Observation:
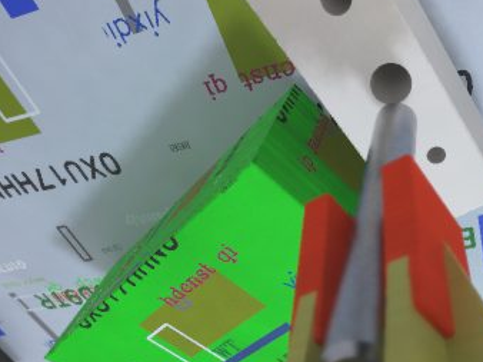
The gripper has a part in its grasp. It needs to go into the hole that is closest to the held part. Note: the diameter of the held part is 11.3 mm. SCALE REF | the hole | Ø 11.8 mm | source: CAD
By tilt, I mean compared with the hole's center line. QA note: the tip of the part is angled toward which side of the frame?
Right

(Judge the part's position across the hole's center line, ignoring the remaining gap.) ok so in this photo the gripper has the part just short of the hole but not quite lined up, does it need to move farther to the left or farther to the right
farther to the left

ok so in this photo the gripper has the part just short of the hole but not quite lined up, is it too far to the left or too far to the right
too far to the right

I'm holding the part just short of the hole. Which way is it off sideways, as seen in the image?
Right.

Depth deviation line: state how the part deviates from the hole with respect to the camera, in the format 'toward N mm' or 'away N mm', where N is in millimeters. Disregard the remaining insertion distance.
away 6.1 mm
